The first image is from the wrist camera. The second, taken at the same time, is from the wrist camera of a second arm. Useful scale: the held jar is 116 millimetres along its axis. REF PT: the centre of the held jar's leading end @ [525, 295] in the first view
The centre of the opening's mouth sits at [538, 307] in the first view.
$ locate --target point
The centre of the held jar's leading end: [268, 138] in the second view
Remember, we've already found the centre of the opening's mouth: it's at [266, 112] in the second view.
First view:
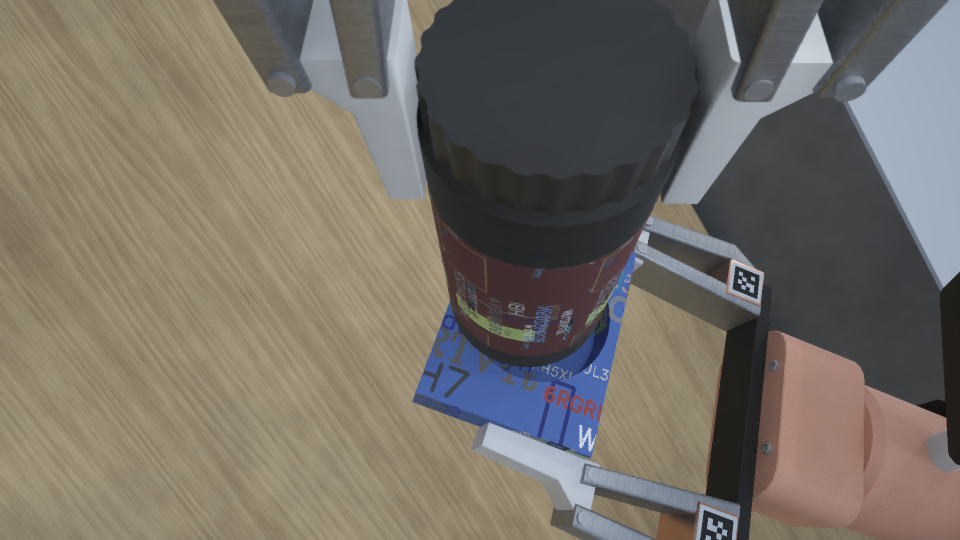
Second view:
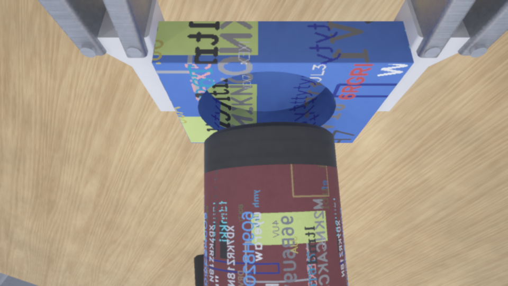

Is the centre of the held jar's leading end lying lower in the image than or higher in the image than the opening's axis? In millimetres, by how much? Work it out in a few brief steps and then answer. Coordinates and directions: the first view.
Leading end at [525, 295], opening at [538, 307]
Gap along the axis ≈ 8.7 mm
Pushed straight in, it lands at [520, 303]
Its miss has a component of 3.2 px up in the image
Scale that way ≈ 2.41 px/mm
Offset = 3.2 / 2.41 = 1.3 mm
Answer: higher, 1.3 mm
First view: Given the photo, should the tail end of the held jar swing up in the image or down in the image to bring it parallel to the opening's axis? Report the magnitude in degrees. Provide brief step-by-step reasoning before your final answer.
Leading end at [525, 295]
50 mm back along its center line: [533, 231]
If it were straight, that would be at [566, 236]
The difference has a component of 4.1 px up in the image
At about 3.01 px/mm, that's 4.1 / 3.01 = 1.4 mm
Its tail end leans asin(1.4 / 50) = 2° that way, so its leading end points down in the image
Answer: down, 2°
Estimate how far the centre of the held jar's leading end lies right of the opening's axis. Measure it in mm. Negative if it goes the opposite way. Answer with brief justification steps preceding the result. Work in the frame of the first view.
Leading end at [525, 295], opening at [538, 307]
Gap along the axis ≈ 8.7 mm
Pushed straight in, it lands at [520, 303]
Its miss has a component of 18.4 px left
Scale that way ≈ 2.49 px/mm
Offset = 18.4 / 2.49 = 7.4 mm
Answer: -7.4
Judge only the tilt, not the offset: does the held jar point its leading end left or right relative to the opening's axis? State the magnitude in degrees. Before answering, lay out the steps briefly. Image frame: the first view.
Leading end at [525, 295]
50 mm back along its center line: [533, 231]
If it were straight, that would be at [566, 236]
The difference has a component of 31.9 px left
At about 3.27 px/mm, that's 31.9 / 3.27 = 9.8 mm
Its tail end leans asin(9.8 / 50) = 11° that way, so its leading end points right
Answer: right, 11°
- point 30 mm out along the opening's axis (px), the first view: [561, 278]
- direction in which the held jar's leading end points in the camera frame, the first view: [0.02, 0.43, 0.90]
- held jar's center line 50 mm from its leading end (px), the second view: [273, 257]
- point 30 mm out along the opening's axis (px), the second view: [267, 180]
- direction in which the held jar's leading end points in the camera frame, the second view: [-0.03, -0.98, 0.21]
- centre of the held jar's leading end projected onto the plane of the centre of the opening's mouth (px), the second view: [268, 120]
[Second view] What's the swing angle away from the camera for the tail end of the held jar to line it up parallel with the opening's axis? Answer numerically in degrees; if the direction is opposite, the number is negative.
-11
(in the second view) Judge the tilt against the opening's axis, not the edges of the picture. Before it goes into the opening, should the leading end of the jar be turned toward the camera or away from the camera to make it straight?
away
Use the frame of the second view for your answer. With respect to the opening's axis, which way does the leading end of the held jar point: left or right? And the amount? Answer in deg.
left, 1°
